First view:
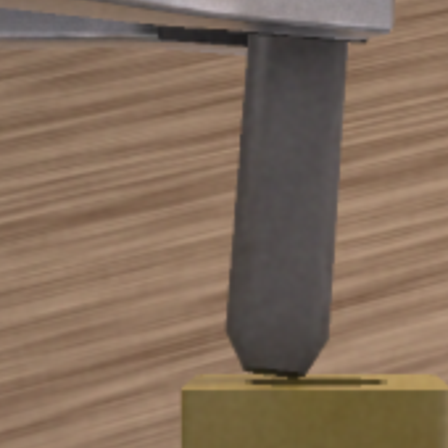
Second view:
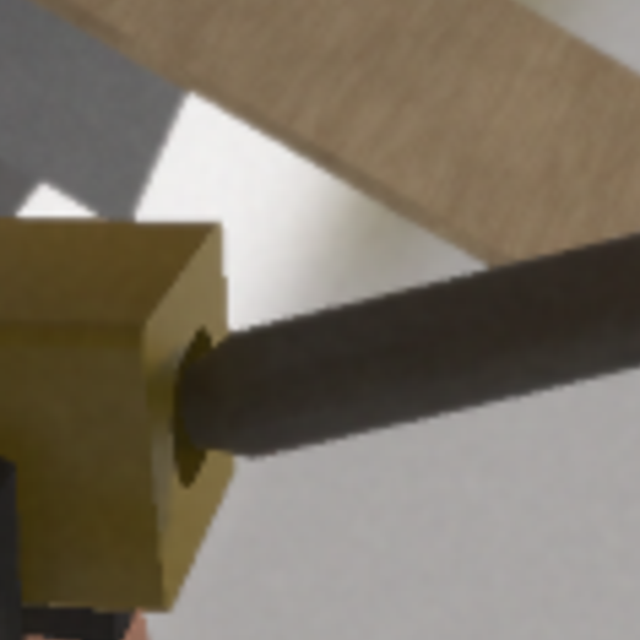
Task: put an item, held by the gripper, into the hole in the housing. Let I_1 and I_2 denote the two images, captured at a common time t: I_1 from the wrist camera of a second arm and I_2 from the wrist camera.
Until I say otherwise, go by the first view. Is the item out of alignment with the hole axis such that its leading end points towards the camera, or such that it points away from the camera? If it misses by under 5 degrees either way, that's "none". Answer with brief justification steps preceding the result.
If it were straight, the item would be seen about 86° from end-on
It's seen about 100° from end-on
Its back end leans 100 - 86 = 14° away from the camera, so its leading end points towards the camera
Answer: Towards
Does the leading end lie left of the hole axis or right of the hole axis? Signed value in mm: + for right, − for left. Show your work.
Leading end at (274, 372), hole at (316, 381)
Gap along the axis ≈ 0.8 mm
Pushed straight in, it lands at (274, 380)
Its miss has a component of 41.7 px left
Scale that way ≈ 9.56 px/mm
Offset = 41.7 / 9.56 = 4.4 mm
Answer: -4.4
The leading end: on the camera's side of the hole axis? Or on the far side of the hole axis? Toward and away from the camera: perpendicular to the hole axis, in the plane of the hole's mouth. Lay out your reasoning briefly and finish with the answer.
The first view: leading end at (274, 372), hole at (316, 381)
The second view: leading end at (191, 406), hole at (195, 406)
Let g be the gap along the axis, d the offset away from the first view's camera, and s the offset to the right in the first view
s ≈ -4.4 mm
In the first view it looks 1.0 mm out along the axis: 1.0 g + 0.07 d = 1.0
In the second view it looks 0.0 mm across the axis (down is positive): -0.91 d - 0.4 s = 0.0
Solving: g = 0.9 mm, d = 1.9 mm
Answer: Far side
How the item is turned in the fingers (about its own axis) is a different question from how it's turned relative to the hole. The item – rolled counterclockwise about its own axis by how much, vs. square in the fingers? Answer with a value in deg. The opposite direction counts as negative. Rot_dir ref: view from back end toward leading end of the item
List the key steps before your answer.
Across its leading end, its midline runs from (244, 369) to (304, 376)
Square in the fingers, that would run from (247, 367) to (300, 377)
So it's rolled about 16° clockwise
Answer: -16
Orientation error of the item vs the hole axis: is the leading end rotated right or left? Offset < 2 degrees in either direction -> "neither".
Left
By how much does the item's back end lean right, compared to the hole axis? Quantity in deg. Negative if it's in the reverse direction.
4
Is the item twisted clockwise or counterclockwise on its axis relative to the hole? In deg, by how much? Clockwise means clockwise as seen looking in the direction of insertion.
17 degrees counterclockwise
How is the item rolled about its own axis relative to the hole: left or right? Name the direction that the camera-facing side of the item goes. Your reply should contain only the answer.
Right
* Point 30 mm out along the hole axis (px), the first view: (316, 92)
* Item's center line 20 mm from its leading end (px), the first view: (287, 190)
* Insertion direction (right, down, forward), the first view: [0.00, 1.00, 0.03]
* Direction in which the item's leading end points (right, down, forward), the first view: [-0.07, 0.98, -0.21]
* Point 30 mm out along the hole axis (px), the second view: (593, 415)
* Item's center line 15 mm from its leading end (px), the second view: (388, 359)
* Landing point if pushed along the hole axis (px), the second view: (180, 406)
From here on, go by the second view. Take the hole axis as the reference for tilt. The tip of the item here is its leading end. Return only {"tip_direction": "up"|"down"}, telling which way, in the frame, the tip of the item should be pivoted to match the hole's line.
{"tip_direction": "up"}
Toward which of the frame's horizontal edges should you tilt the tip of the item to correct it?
Toward the top edge
